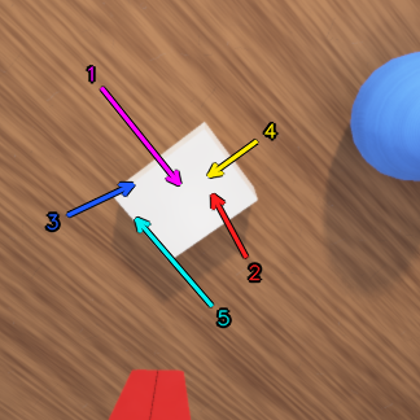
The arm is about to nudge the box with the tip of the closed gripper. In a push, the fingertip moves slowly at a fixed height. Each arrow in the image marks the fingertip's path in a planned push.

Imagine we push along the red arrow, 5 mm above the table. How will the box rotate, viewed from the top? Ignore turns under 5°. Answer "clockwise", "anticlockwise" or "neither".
anticlockwise
